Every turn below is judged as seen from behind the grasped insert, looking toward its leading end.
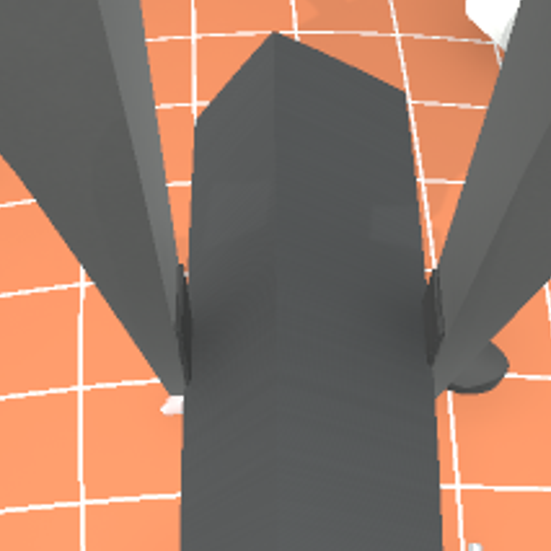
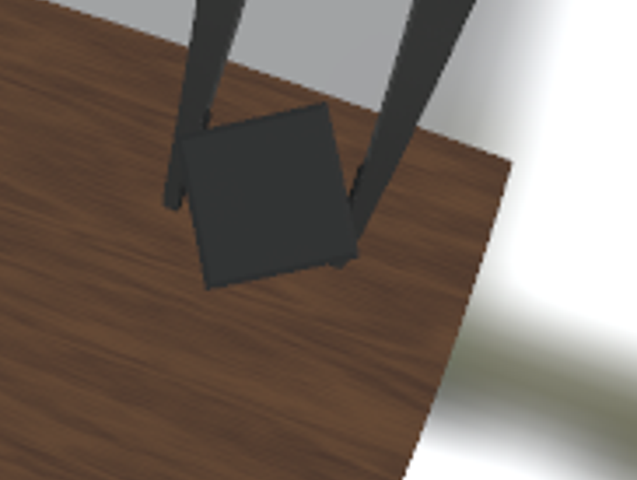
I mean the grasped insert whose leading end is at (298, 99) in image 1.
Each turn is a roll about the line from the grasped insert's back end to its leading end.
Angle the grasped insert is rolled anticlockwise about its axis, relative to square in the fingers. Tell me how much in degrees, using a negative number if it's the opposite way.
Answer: -31.2
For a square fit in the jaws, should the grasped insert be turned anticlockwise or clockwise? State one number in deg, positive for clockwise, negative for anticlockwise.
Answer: -31.2
